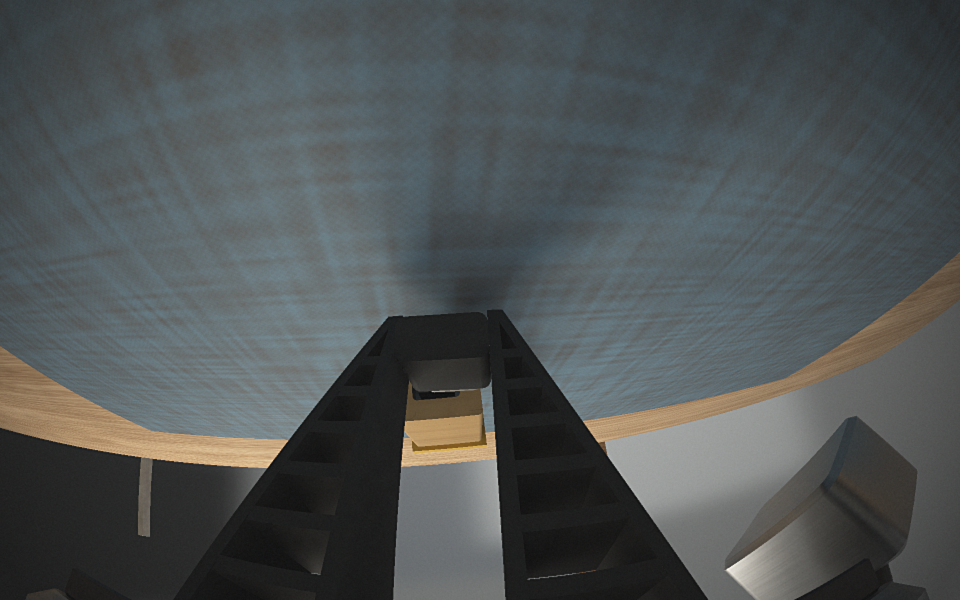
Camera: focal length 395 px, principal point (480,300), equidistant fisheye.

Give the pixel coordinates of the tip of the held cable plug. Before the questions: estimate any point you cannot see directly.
(454,381)
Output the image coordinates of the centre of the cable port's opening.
(435,387)
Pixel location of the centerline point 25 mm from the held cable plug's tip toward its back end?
(442,340)
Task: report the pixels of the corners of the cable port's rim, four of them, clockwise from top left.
(411,379), (458,374), (460,396), (412,400)
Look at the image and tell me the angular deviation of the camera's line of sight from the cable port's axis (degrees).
18°
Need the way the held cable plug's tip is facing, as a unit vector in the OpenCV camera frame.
[0.04, 0.52, 0.85]
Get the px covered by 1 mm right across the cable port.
3.5
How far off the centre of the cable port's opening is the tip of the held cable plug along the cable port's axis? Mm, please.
7.2 mm
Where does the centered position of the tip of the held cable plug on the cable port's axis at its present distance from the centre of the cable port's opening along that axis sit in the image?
(432,379)
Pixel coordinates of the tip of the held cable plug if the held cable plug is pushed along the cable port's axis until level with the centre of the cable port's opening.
(455,389)
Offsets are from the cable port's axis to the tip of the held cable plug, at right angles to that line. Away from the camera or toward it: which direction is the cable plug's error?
Toward the camera.
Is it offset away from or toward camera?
Toward
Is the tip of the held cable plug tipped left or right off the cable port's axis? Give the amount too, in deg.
Right, 2°
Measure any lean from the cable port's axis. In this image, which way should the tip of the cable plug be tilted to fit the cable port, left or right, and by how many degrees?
Left, 2 degrees
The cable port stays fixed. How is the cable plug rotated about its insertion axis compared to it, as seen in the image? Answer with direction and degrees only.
clockwise 4 degrees
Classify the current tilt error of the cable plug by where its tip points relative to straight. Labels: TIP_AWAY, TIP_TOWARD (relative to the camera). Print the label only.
TIP_TOWARD
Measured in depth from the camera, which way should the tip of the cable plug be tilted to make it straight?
Away from the camera
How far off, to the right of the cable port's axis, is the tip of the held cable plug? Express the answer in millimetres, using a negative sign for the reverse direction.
5.5
